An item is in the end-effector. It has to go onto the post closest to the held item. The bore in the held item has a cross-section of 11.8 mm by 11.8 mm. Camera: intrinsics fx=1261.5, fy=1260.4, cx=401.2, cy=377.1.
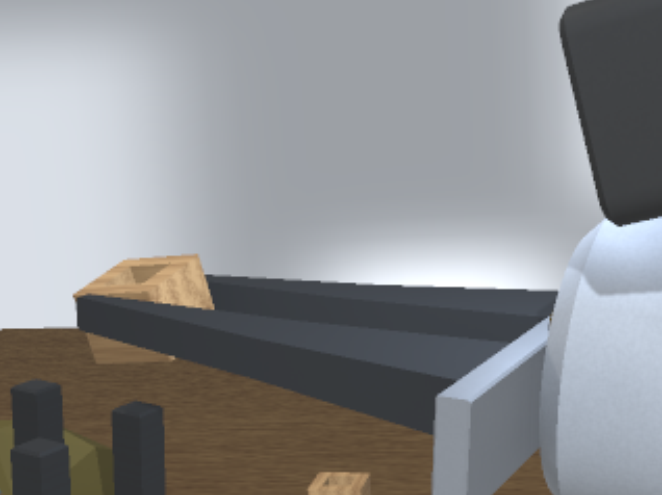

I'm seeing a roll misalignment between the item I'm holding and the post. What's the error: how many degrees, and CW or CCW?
5° CCW
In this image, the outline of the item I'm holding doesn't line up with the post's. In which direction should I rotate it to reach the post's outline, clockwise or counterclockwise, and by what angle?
Clockwise, 5°.
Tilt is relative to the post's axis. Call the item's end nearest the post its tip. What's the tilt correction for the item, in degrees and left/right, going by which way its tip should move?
15° left
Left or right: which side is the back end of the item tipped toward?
Left
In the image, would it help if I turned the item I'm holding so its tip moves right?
No
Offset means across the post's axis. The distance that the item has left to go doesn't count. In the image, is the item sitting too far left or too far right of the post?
Right
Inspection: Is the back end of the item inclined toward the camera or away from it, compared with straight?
The back end is inclined 5° toward the camera.
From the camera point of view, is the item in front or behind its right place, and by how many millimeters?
Behind, 7 mm
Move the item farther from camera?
No
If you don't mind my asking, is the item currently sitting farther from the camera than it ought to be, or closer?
farther
